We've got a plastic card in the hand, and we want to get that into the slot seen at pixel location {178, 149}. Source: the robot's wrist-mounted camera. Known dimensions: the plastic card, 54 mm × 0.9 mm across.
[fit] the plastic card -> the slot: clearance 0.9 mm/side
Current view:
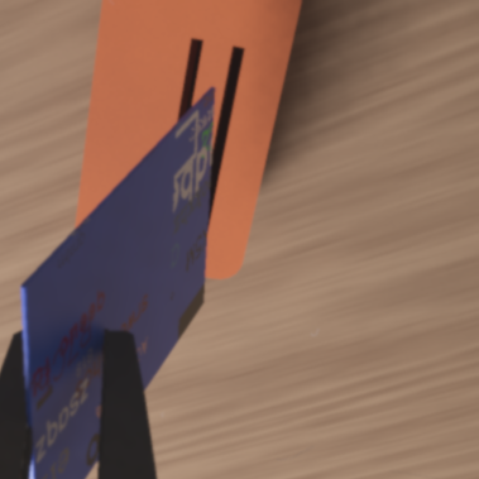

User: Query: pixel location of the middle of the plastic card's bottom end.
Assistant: (207, 200)
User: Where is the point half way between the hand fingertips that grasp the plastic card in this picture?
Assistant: (74, 338)
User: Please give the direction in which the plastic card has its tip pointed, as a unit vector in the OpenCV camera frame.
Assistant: [0.37, -0.48, 0.79]
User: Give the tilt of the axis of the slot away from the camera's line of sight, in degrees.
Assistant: 27.5
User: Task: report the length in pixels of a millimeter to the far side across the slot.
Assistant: 3.8
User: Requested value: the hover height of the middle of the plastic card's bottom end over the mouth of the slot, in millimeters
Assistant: 20
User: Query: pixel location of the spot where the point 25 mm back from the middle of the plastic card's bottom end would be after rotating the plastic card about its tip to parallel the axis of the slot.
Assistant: (194, 260)
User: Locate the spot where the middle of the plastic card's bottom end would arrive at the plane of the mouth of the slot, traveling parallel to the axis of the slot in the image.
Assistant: (216, 160)
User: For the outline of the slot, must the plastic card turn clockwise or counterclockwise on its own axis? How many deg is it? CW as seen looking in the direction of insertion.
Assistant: 7.4 degrees clockwise
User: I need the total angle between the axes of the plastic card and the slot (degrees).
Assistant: 13.5
